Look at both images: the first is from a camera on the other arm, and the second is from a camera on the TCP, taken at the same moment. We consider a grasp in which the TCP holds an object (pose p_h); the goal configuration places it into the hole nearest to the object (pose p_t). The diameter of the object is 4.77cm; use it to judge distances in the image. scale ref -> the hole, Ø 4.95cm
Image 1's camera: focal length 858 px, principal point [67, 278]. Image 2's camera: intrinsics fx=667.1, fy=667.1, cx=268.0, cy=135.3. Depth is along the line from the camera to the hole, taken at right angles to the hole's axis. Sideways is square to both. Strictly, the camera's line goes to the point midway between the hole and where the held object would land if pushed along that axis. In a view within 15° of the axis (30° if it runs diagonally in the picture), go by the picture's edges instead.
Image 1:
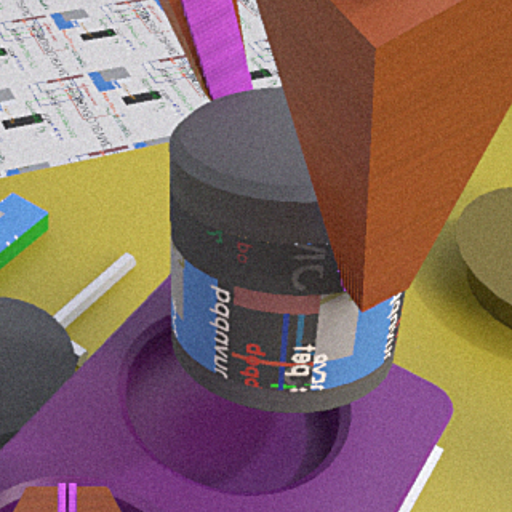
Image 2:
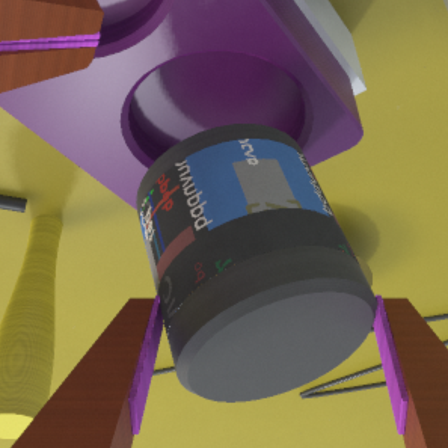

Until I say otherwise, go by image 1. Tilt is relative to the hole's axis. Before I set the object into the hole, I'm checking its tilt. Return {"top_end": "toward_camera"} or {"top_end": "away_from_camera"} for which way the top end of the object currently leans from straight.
{"top_end": "away_from_camera"}

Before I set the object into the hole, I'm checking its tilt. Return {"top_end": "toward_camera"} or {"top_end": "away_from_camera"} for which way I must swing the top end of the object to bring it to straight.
{"top_end": "toward_camera"}

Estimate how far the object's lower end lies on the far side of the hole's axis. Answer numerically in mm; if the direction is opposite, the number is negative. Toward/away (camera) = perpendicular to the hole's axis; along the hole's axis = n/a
6.3

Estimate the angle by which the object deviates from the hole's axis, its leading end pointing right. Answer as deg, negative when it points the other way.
9

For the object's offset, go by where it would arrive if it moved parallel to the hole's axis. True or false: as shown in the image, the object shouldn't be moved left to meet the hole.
False

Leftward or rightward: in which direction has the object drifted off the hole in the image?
Rightward
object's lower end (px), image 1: [279, 345]
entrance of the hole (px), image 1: [232, 391]
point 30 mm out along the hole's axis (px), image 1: [254, 305]
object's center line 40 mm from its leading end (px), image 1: [291, 186]
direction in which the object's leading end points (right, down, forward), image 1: [0.08, 0.82, 0.56]
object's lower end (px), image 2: [221, 183]
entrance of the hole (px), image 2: [218, 125]
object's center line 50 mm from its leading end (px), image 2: [280, 343]
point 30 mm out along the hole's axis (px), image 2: [222, 210]
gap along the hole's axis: 13.0 mm
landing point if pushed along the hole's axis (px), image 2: [220, 149]
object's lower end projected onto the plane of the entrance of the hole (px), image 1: [269, 380]
